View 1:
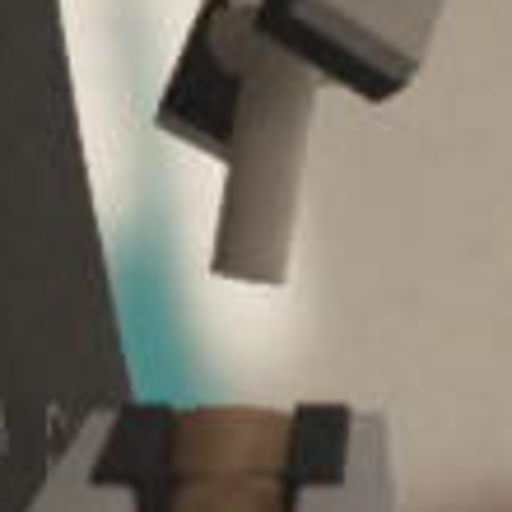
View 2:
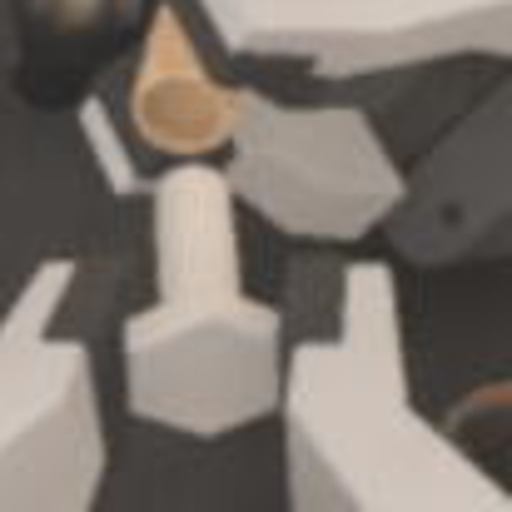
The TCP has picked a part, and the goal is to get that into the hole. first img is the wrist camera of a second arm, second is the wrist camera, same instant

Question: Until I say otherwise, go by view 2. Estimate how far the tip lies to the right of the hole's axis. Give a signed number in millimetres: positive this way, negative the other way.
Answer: 3.8

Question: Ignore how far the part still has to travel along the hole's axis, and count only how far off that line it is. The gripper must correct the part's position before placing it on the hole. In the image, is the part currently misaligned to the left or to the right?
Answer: To the right

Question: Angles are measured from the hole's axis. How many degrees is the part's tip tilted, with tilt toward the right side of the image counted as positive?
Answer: -10°

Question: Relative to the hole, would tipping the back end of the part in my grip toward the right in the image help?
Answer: No

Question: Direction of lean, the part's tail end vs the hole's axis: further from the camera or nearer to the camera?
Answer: nearer

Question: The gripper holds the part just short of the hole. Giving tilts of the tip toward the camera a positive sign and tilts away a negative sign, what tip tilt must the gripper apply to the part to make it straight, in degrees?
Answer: +5°
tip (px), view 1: [247, 277]
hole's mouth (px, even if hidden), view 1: [234, 414]
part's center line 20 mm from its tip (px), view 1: [272, 123]
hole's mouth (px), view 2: [181, 115]
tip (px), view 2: [191, 195]
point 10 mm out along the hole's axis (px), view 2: [170, 159]
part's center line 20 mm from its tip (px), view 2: [200, 300]
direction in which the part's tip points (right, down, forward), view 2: [-0.20, -0.69, 0.70]
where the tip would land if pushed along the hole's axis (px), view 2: [207, 119]
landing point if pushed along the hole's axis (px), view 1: [243, 409]
